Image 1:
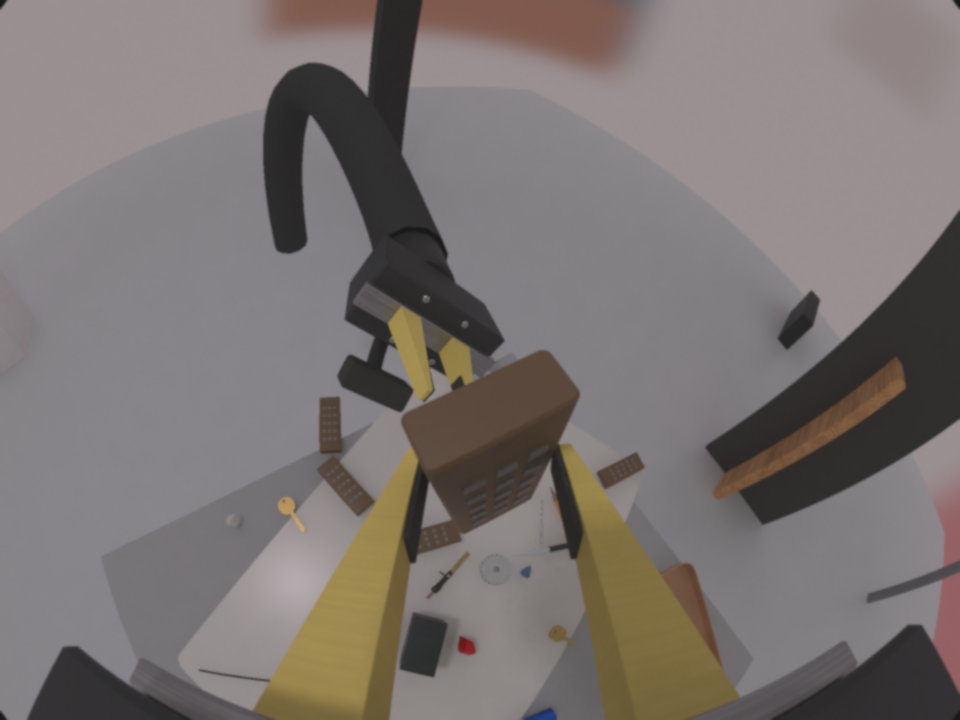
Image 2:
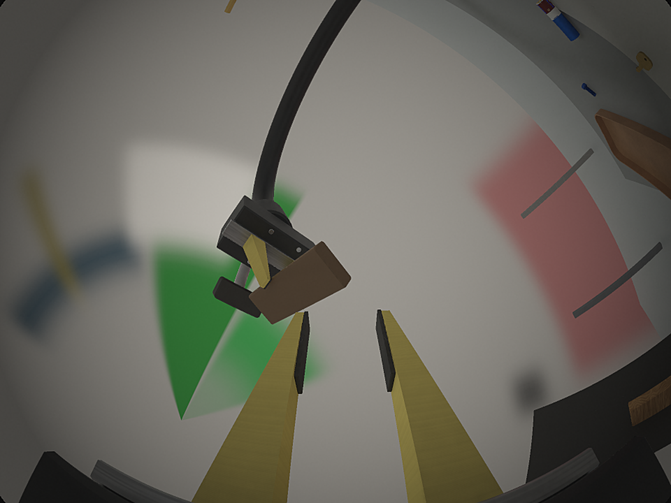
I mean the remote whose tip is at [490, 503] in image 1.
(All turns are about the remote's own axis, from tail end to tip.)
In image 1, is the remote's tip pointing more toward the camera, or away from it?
Away
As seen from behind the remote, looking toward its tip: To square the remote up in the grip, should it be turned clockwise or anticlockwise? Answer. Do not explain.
Clockwise
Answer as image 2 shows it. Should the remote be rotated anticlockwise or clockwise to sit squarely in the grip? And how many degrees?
Anticlockwise, 27 degrees
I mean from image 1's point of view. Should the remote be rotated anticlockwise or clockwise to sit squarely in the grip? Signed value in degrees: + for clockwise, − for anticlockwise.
27
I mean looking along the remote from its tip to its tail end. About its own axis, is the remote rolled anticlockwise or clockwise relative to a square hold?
Clockwise
